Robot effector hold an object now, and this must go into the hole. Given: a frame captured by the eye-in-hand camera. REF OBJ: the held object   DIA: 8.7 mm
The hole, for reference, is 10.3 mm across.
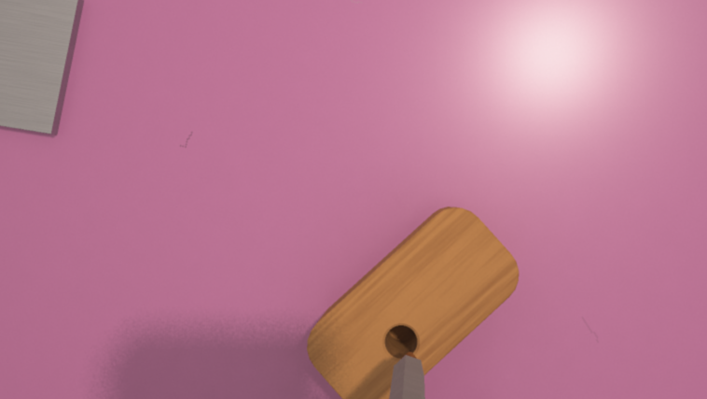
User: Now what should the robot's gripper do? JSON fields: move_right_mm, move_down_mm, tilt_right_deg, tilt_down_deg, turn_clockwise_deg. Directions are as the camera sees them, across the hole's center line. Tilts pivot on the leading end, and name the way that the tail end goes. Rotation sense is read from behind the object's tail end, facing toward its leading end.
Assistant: {"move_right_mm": -2.8, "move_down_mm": -1.8, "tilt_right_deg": 1, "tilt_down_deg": 0, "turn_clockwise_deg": 0}
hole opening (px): (401, 342)
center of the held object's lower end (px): (410, 351)
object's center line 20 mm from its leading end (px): (409, 371)
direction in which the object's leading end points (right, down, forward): [0.01, 0.06, 1.00]
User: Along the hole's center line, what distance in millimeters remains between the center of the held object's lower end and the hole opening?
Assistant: Hard to tell when looking along the axis: probably 0 to 19 mm. A look from the side would help.
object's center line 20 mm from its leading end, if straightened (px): (410, 371)
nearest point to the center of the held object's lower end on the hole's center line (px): (400, 346)
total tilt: 1°
